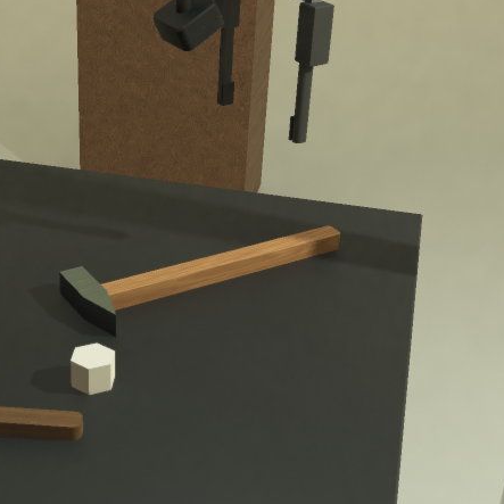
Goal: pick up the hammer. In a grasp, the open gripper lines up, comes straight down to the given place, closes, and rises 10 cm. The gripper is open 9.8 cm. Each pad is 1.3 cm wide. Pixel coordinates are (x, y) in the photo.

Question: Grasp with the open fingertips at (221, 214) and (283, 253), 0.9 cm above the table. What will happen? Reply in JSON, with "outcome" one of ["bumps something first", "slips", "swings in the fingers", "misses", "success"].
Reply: {"outcome": "bumps something first"}
